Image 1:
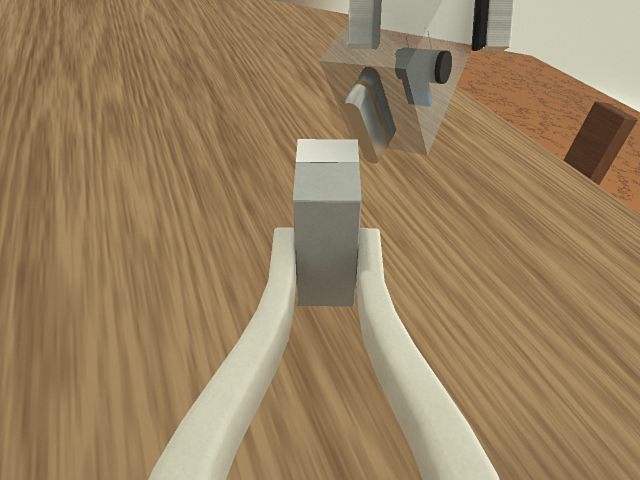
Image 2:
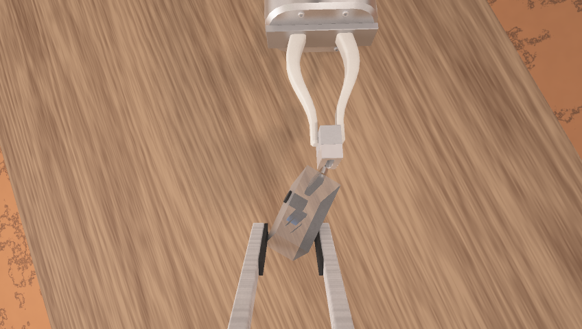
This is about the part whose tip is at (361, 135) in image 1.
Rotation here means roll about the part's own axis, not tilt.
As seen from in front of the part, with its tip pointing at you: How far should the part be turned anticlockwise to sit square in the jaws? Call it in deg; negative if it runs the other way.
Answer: -20
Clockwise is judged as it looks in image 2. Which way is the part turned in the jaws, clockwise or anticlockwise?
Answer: Clockwise
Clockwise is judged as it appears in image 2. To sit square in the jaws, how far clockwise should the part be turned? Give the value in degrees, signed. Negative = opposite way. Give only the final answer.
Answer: -20
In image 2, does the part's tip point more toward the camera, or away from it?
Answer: Away
